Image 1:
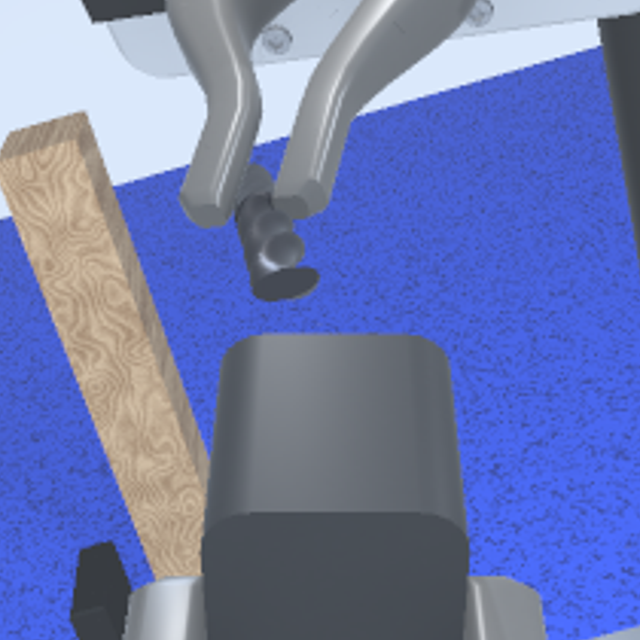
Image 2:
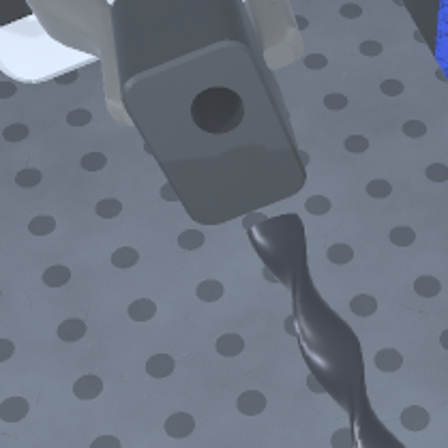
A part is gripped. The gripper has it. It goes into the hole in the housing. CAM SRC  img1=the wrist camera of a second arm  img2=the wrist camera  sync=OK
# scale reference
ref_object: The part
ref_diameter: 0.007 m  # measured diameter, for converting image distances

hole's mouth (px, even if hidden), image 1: (314, 419)
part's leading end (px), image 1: (285, 283)
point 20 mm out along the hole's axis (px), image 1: (316, 292)
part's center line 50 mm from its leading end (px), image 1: (260, 213)
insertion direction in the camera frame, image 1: [0.00, 0.65, -0.76]
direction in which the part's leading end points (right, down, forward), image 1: [0.10, 0.32, -0.94]
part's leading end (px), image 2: (272, 224)
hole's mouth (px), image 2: (217, 110)
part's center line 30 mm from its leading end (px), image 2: (369, 431)
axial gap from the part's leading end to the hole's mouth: 24.6 mm
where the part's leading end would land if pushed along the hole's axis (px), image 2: (243, 113)
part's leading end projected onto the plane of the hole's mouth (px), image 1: (277, 436)

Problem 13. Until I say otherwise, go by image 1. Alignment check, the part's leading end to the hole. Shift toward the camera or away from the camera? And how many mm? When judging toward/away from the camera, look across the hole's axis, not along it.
toward, 2.0 mm

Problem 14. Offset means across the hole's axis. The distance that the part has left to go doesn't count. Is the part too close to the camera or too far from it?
Too far

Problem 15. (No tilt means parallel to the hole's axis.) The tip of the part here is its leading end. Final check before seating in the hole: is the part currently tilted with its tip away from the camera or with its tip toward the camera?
It is tilted with its tip 21° toward the camera.

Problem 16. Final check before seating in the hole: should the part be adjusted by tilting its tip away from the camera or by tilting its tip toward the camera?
It should be adjusted by tilting its tip 21° away from the camera.

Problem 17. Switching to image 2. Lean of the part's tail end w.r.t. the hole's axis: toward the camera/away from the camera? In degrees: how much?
away, 20°

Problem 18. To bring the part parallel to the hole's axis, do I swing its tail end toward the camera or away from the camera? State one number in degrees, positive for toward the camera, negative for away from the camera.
+20

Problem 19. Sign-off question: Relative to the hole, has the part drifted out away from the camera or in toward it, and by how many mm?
Out away from the camera, 1.2 mm
